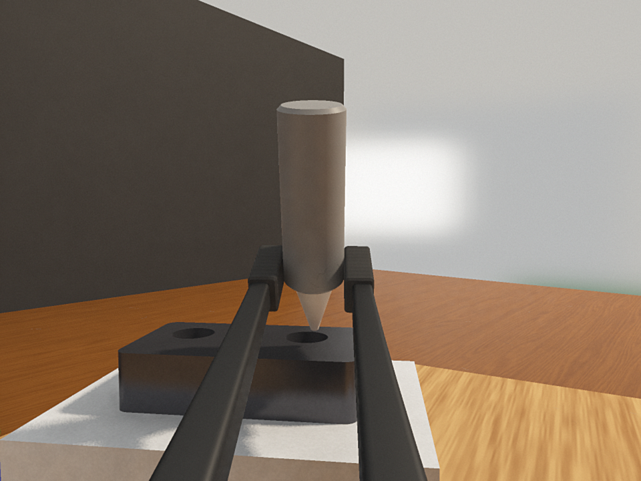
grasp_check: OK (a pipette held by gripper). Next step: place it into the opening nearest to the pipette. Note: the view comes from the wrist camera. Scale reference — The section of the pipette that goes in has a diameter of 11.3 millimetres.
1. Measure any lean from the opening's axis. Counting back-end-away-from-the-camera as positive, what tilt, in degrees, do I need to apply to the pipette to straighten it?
20 degrees
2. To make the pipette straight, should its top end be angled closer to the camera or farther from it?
It should be angled farther from the camera.
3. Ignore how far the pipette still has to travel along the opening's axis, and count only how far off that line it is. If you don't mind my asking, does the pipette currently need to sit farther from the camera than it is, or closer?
farther
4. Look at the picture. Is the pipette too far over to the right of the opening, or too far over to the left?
right
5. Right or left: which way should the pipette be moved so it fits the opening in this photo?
left
